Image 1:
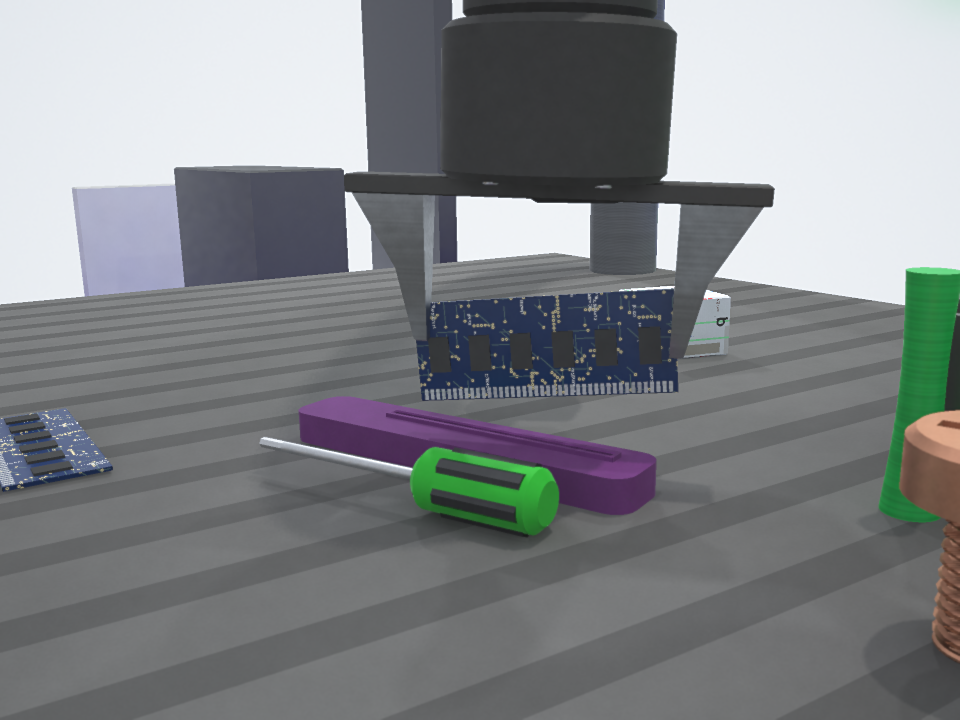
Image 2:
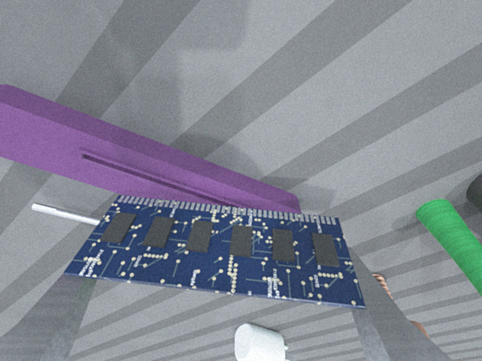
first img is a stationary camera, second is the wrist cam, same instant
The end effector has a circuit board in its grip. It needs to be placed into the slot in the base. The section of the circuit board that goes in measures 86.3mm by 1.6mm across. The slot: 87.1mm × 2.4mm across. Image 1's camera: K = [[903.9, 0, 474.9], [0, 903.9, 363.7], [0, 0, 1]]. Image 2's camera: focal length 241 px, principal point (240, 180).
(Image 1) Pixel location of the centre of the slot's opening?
(494, 430)
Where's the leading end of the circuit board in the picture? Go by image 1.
(546, 396)
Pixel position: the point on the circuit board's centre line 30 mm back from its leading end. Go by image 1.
(540, 307)
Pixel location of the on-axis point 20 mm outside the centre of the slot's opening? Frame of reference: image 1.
(494, 373)
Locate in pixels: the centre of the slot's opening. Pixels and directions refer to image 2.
(190, 193)
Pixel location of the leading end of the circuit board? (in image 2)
(227, 207)
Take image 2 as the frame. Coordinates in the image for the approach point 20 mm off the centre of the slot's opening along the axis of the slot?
(181, 229)
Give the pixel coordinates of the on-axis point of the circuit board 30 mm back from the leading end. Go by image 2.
(214, 278)
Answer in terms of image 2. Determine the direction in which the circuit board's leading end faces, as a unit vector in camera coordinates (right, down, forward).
[0.08, -0.62, 0.78]
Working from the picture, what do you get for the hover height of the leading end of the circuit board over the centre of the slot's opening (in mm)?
11.5 mm
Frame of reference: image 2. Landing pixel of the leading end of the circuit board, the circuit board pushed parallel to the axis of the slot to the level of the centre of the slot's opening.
(228, 187)
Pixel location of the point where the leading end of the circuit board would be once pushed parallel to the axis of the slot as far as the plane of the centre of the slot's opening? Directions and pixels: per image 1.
(546, 429)
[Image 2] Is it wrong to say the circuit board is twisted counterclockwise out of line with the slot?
No
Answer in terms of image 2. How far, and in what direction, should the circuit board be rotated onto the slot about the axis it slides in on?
22.6 degrees clockwise
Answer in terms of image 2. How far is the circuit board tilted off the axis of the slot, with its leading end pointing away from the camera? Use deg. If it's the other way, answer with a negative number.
+1.1
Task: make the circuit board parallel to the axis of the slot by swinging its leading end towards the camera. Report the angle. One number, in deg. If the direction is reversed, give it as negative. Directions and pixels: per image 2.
+1.1
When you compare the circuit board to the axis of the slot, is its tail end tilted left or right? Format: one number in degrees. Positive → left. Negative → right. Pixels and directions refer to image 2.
+4.6
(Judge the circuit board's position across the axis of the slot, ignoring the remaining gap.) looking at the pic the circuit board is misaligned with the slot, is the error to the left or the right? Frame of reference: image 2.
to the right
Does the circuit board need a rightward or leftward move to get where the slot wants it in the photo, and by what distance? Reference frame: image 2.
Leftward, 16.1 mm
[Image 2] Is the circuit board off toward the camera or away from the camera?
toward the camera
